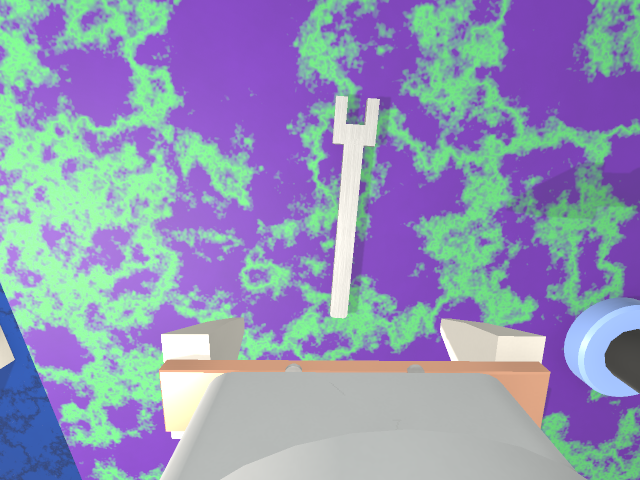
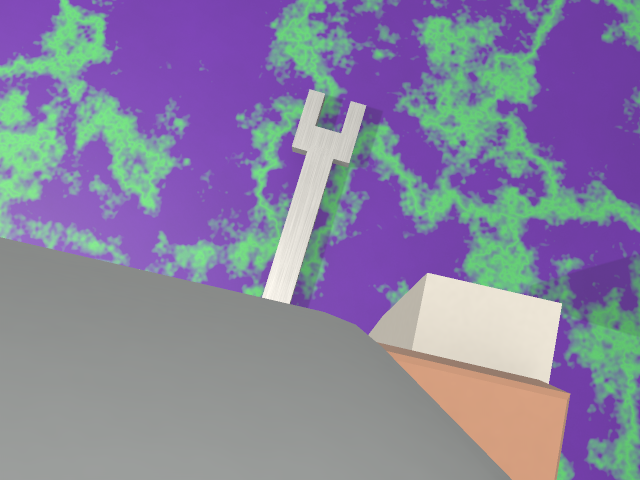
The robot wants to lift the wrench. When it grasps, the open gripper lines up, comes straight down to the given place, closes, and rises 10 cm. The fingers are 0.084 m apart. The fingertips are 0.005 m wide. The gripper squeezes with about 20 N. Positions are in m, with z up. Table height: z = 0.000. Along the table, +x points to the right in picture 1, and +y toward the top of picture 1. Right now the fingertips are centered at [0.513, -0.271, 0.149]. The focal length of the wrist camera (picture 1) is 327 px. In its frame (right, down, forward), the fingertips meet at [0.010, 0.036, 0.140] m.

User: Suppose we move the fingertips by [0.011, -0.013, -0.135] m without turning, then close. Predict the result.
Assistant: The fingers miss it, and close on air.

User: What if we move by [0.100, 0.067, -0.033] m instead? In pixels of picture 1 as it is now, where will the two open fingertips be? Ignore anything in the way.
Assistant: [458, 164] and [632, 165]

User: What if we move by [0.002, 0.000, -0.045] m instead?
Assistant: [266, 287] and [415, 287]
